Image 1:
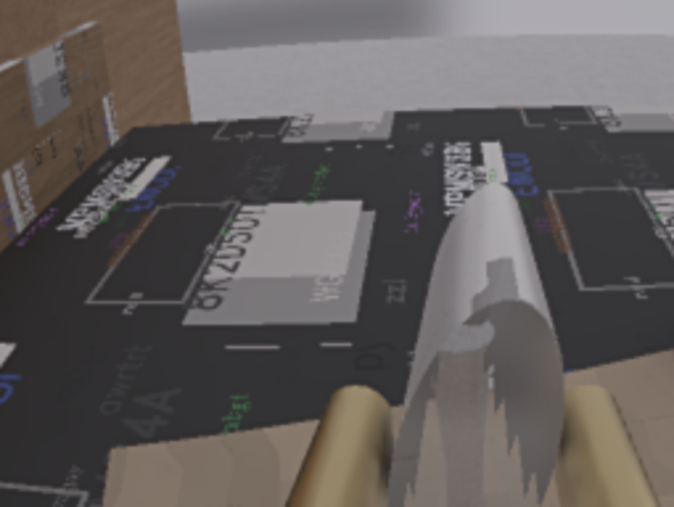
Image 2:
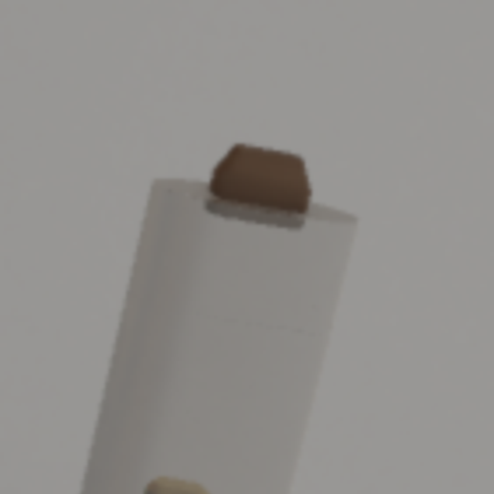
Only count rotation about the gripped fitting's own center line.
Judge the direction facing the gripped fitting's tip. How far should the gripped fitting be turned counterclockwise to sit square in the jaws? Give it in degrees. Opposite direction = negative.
-14
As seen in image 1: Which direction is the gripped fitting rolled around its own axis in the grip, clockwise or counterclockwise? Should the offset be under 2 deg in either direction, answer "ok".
Clockwise
